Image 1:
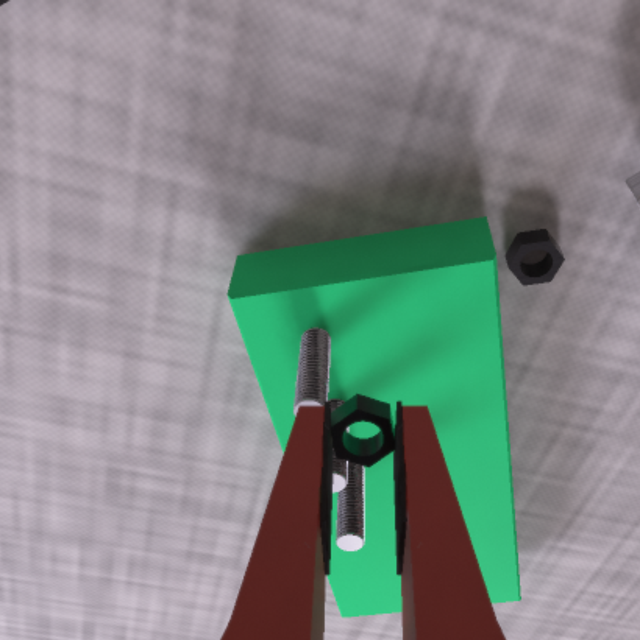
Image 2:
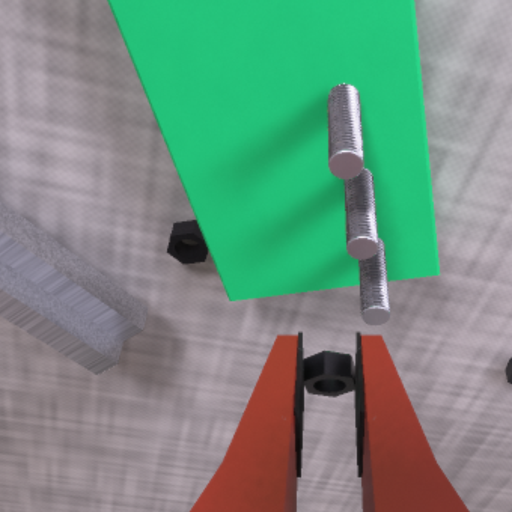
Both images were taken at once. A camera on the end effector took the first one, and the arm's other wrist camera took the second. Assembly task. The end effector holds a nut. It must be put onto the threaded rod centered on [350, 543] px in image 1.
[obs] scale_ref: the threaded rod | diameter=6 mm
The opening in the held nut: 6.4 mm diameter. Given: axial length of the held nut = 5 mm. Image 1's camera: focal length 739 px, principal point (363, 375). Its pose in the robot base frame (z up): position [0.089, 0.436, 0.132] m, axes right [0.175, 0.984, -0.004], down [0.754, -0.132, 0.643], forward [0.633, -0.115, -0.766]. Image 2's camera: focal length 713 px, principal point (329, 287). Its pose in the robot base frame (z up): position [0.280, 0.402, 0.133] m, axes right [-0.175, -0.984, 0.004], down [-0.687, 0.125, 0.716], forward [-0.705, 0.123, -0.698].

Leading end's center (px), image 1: (363, 421)
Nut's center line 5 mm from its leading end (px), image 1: (363, 438)
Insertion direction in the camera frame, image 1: [0.00, -0.64, 0.77]
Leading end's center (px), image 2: (329, 362)
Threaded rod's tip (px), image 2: (346, 165)
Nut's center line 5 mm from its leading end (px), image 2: (329, 385)
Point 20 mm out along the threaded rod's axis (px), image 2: (348, 248)
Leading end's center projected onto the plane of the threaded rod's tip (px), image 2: (329, 333)
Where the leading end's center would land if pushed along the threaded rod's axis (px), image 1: (363, 390)
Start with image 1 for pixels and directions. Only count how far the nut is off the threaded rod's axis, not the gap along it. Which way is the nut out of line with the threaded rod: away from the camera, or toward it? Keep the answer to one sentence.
It is out of line toward the camera.
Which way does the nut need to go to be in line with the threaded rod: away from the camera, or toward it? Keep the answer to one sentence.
It needs to go away from the camera.
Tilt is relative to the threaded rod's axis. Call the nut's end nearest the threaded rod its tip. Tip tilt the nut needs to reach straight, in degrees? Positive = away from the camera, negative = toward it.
-12°
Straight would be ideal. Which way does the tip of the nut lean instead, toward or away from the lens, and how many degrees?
Away from the lens, 12°
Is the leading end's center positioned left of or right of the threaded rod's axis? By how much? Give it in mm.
2.1 mm right
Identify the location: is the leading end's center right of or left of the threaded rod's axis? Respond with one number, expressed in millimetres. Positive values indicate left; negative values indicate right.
-2.1
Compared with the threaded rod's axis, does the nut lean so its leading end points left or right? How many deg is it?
0°
